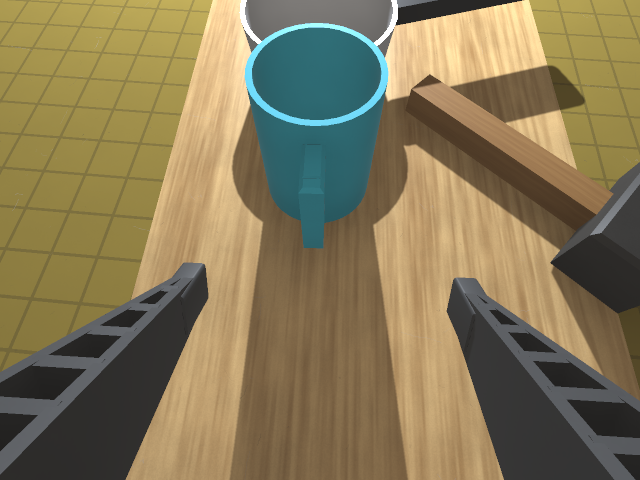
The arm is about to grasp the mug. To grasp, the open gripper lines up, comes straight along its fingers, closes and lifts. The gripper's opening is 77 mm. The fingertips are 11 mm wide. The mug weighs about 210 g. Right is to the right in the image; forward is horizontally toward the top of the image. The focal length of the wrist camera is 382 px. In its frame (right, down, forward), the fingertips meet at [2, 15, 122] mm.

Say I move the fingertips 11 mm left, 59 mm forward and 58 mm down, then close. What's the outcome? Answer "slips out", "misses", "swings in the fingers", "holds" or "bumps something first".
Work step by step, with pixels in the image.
Open fingertips: [230, 211] and [378, 218]
Their height above the table: 57 mm
Way in: clear.
The fingers overlap it by 7 mm from their tips.
Width at the pads: 11 mm
Once gripped, the pads press on it head-on.
Weight: about 210 g
Center of mass: [316, 149]
The pads can hold that.
Answer: holds

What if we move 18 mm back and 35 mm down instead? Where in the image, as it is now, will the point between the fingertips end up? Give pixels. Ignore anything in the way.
[326, 361]
